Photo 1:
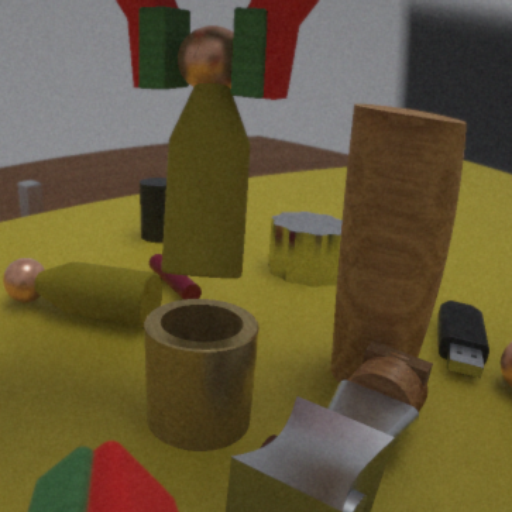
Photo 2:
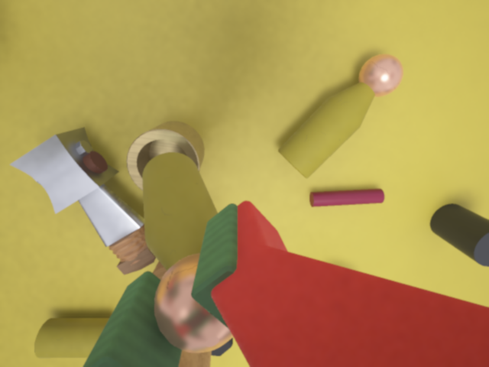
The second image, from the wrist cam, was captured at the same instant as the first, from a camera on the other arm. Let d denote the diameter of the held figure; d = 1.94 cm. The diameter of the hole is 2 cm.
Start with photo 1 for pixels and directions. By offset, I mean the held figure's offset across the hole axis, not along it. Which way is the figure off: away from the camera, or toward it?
away
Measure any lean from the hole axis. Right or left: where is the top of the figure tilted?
right
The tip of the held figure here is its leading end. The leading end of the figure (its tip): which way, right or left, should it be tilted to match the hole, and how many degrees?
Right, 2.6°
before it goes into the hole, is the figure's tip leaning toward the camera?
yes
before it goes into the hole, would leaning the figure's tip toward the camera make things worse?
yes
